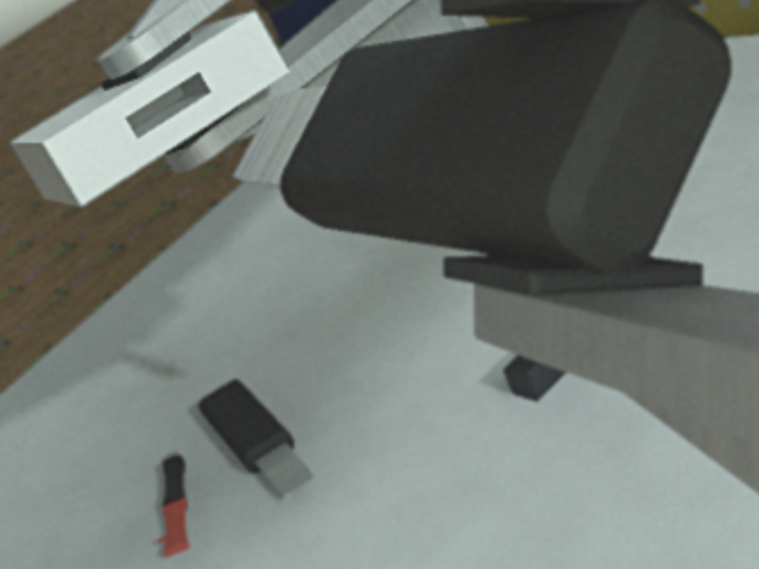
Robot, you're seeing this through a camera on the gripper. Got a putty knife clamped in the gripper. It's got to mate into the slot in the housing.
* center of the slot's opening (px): [168, 104]
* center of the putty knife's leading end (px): [256, 137]
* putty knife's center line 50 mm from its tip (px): [409, 136]
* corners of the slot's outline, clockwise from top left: [124, 117], [199, 71], [211, 92], [137, 139]
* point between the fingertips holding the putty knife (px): [520, 135]
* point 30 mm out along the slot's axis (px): [215, 100]
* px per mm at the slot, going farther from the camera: 4.8
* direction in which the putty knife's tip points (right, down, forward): [-0.36, 0.01, 0.93]
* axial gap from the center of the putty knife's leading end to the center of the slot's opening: 69 mm
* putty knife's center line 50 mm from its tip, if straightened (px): [409, 136]
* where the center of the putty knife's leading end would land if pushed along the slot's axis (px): [136, 138]
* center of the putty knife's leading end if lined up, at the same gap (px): [297, 92]
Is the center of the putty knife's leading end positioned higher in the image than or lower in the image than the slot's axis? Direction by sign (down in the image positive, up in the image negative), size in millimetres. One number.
6
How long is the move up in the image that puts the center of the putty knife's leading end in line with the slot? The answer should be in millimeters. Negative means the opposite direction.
6
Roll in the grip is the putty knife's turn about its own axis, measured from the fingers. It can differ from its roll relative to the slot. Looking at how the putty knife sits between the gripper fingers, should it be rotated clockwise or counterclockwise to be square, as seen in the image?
Counterclockwise
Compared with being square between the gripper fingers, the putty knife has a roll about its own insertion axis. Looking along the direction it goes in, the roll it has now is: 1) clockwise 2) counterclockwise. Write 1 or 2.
1
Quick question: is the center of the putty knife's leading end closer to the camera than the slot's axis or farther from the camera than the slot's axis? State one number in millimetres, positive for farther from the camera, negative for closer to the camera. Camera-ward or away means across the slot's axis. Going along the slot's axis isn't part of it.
-7
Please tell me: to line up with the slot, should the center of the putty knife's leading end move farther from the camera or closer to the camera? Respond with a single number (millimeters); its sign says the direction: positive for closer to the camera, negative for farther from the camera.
-7
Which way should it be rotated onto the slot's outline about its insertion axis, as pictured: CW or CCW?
CW
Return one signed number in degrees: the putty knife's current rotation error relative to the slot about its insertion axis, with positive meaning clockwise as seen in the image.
-29
